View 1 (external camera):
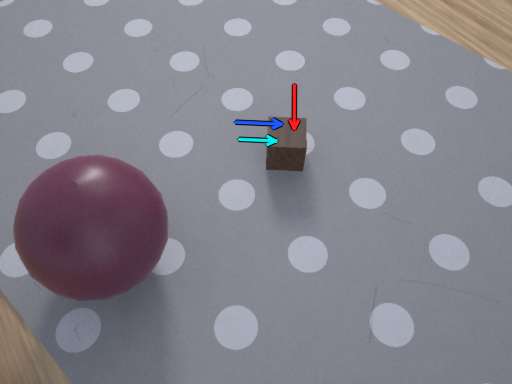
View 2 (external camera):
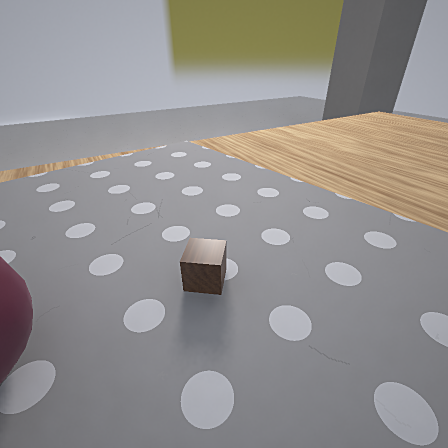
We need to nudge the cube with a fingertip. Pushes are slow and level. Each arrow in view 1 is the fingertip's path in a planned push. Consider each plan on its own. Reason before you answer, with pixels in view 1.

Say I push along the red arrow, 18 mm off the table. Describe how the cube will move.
Center of mass: [285, 144]
Path: [294, 85] to [294, 128]
Looking along the push, its line passes 5 mm left of the center of mass.
Pushing on the left turns it clockwise.
Answer: It slides, and turns clockwise by about 35° (seen from above).

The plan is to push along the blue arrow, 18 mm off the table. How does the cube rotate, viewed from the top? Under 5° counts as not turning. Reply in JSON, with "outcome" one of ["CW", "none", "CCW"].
Center of mass: [285, 144]
Path: [236, 122] to [281, 124]
Looking along the push, its line passes 10 mm left of the center of mass.
Pushing on the left turns it clockwise.
Answer: {"outcome": "CW"}
